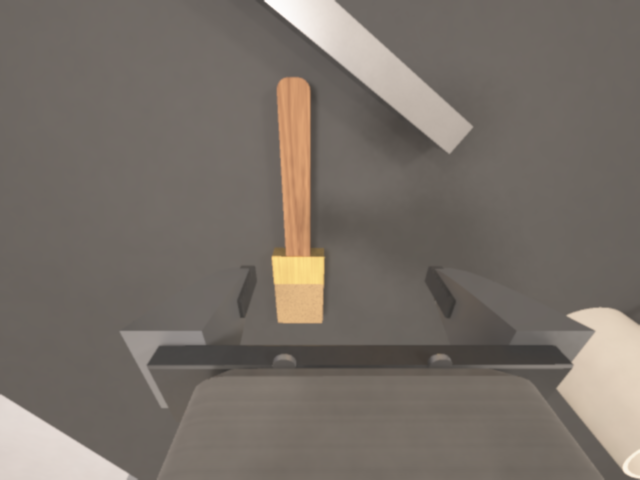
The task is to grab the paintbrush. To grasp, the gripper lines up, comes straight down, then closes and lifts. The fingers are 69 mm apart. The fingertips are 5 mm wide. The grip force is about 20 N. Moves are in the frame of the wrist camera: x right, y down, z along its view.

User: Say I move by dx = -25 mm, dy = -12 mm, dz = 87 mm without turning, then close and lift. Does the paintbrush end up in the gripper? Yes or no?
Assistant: Yes

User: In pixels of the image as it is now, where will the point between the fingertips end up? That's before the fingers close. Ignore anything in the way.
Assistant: (298, 242)

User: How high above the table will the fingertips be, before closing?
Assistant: 8 mm

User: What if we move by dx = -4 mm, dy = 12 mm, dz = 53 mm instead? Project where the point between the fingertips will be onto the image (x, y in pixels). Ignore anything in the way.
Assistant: (327, 281)

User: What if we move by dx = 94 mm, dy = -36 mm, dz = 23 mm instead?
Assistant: (526, 195)

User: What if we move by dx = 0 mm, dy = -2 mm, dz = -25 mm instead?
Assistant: (348, 276)

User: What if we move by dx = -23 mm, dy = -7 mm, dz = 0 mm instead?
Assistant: (285, 256)

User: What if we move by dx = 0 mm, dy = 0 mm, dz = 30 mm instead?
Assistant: (336, 265)

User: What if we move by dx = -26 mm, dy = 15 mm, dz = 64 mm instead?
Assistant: (293, 283)

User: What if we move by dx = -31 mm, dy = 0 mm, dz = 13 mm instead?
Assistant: (272, 269)

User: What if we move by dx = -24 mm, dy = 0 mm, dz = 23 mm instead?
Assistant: (290, 267)
